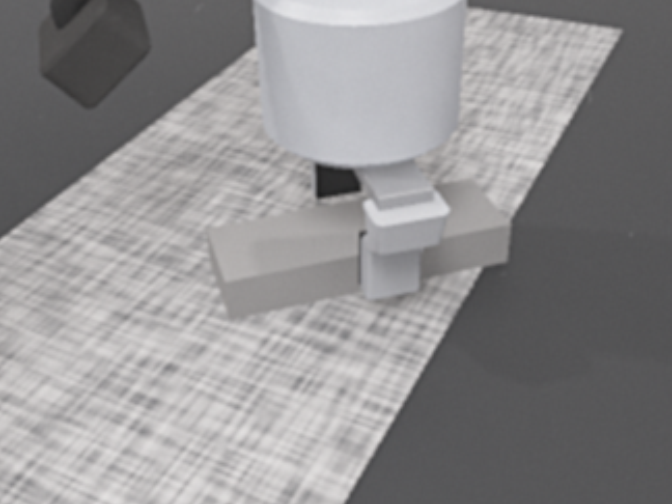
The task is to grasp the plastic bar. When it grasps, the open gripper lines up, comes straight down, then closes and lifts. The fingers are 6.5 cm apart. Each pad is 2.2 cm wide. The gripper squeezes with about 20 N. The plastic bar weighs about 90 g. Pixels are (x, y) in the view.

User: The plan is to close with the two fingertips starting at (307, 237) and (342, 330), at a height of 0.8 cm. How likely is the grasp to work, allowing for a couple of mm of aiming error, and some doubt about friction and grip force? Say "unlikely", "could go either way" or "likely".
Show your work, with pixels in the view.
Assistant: Way in: a finger hits the plastic bar at (281, 217).
Answer: unlikely
